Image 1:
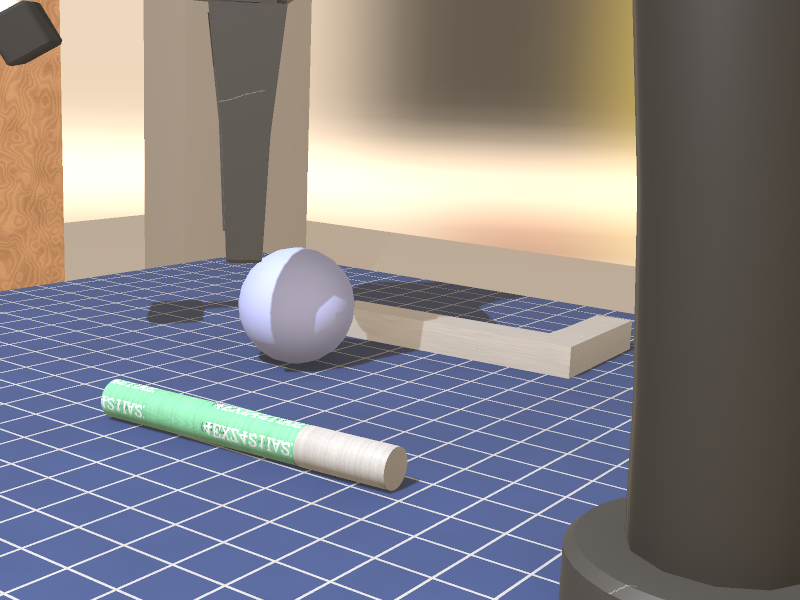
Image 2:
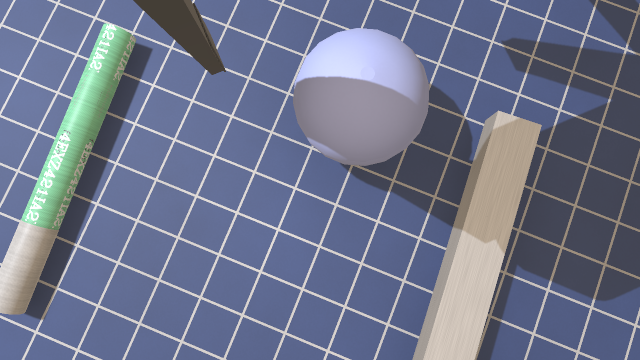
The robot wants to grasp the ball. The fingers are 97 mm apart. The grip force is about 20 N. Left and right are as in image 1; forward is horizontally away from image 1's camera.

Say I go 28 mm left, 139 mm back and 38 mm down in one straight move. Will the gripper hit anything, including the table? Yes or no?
No
